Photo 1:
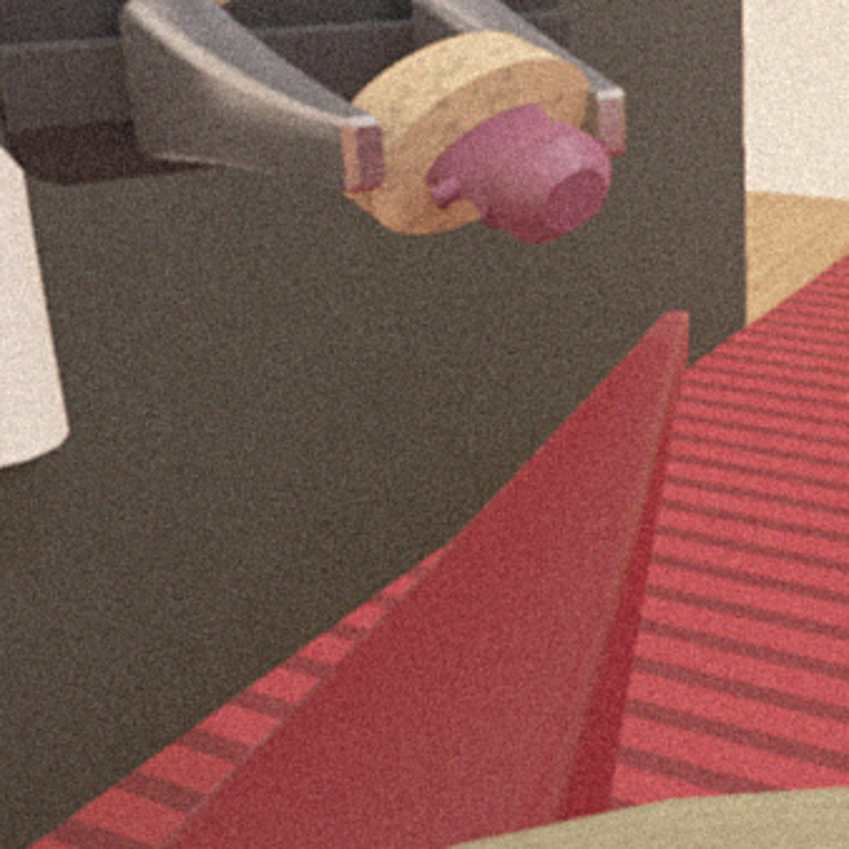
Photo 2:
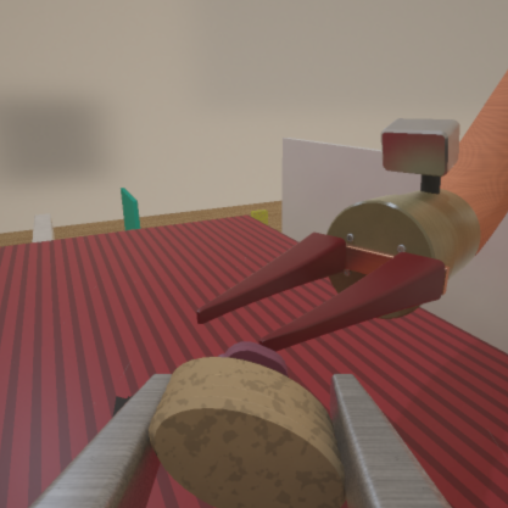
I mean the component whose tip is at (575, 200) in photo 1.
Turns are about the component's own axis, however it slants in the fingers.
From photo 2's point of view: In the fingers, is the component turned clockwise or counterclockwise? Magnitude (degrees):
clockwise, 26°

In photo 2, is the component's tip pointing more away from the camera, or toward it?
away

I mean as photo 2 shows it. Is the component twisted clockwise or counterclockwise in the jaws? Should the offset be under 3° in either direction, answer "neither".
clockwise
